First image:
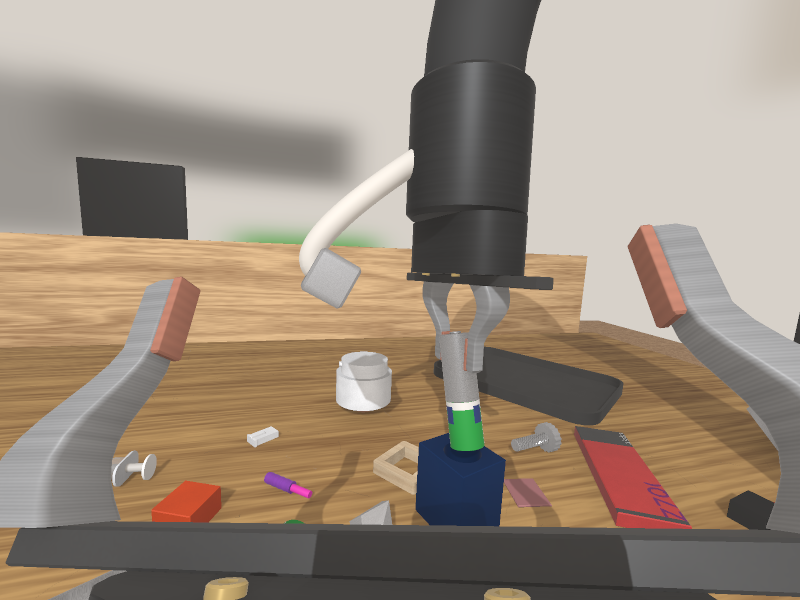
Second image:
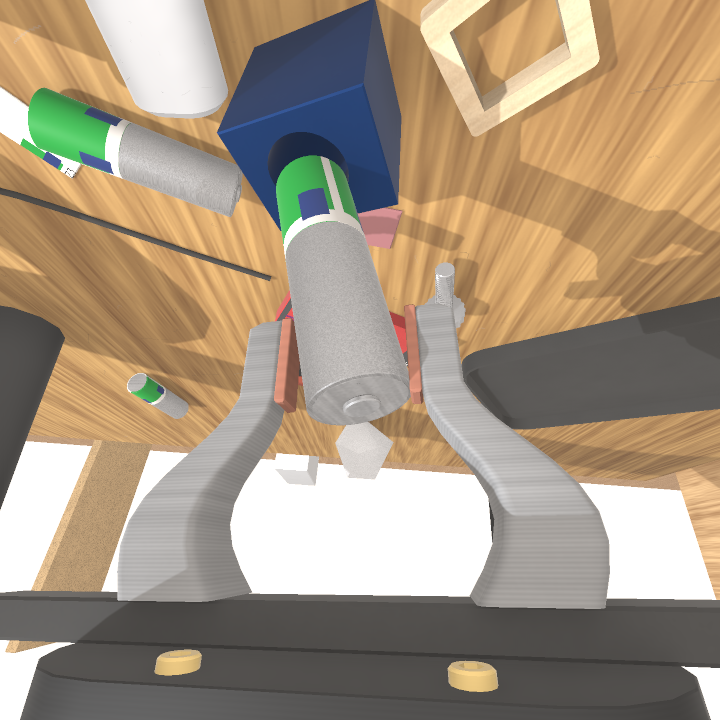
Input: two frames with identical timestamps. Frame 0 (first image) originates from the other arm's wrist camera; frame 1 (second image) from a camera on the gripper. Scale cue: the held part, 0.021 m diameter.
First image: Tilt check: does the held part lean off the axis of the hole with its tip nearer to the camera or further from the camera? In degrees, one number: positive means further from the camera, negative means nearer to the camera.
-12
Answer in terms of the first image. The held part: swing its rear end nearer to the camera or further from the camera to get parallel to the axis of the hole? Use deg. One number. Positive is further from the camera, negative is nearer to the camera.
-12
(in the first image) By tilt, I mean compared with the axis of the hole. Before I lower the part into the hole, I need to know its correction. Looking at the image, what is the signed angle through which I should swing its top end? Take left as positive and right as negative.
-11°
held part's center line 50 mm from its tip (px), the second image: (342,323)
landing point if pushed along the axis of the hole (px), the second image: (313,184)
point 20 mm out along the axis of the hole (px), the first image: (464,421)
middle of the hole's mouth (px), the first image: (462,451)
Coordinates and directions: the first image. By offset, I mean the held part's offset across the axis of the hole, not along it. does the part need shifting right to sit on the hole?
no
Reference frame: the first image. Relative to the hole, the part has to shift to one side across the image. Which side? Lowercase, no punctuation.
left
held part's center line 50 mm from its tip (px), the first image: (458,364)
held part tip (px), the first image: (467,445)
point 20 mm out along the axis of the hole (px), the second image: (297,221)
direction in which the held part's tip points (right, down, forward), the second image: [-0.20, -0.82, 0.53]
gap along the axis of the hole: 2.8 mm
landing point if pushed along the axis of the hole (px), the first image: (467,450)
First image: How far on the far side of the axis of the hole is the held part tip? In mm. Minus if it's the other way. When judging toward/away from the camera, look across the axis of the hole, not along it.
2.7
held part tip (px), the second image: (312,190)
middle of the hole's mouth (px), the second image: (308,172)
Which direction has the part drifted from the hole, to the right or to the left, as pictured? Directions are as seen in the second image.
It has drifted to the right.
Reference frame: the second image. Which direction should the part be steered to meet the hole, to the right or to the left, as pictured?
It should be steered to the left.
